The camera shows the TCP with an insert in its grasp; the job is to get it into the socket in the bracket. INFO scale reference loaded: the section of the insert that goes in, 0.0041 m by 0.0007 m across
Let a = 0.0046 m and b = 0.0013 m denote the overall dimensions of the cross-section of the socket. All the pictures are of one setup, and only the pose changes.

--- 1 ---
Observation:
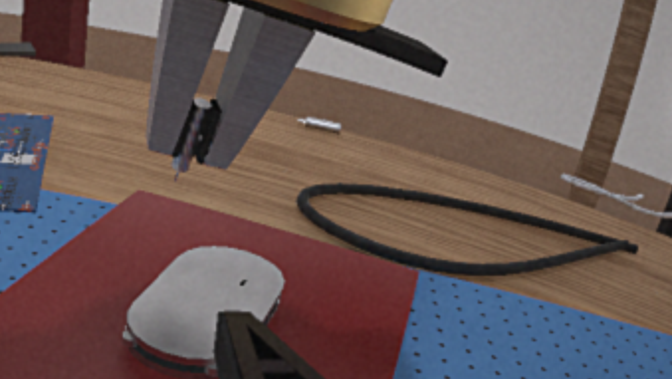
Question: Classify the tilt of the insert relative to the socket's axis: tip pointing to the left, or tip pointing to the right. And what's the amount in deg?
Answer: 11° left

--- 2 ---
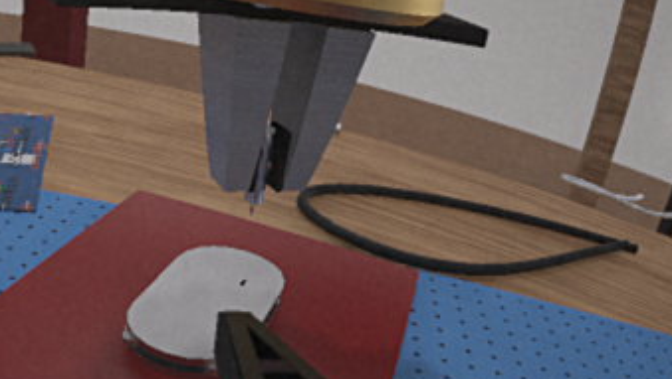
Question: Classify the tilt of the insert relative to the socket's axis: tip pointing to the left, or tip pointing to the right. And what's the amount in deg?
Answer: 0°

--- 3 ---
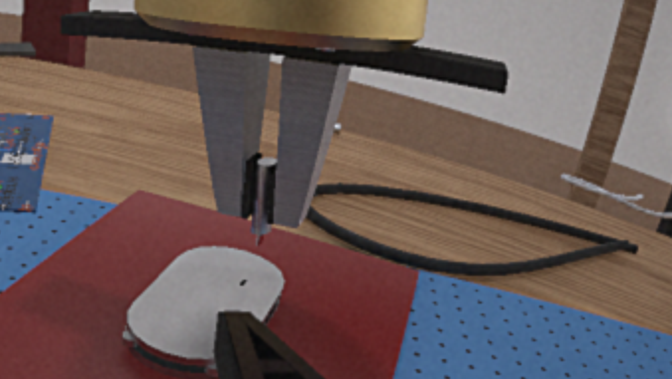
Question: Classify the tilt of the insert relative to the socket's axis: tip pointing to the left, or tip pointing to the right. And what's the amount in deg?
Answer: 5° right

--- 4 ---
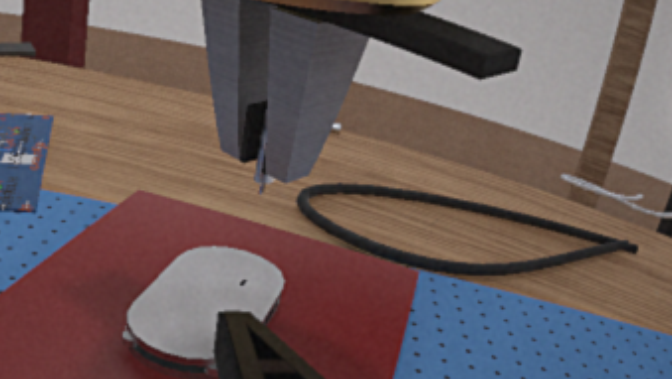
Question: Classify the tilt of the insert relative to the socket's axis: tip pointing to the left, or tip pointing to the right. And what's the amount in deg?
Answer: 0°
